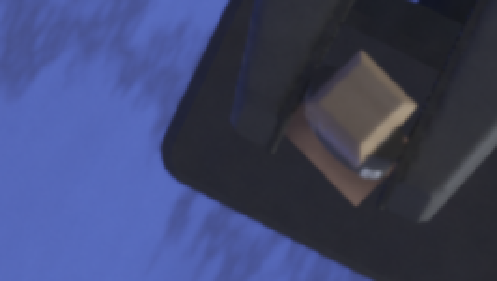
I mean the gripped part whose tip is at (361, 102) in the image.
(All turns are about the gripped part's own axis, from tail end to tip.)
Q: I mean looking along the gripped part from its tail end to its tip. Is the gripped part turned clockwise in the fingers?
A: no

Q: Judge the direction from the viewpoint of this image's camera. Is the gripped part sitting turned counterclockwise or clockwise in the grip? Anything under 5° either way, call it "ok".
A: clockwise

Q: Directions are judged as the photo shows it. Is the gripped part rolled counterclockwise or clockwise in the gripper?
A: clockwise
